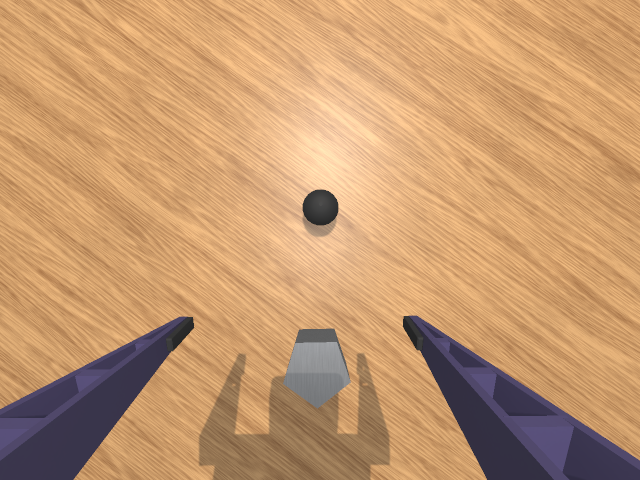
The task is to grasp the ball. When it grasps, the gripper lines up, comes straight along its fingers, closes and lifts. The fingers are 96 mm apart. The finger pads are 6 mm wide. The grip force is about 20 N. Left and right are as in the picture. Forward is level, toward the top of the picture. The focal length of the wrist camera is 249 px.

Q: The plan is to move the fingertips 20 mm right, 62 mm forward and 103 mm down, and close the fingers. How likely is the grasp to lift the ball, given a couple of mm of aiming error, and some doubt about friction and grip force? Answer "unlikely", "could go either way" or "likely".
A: could go either way
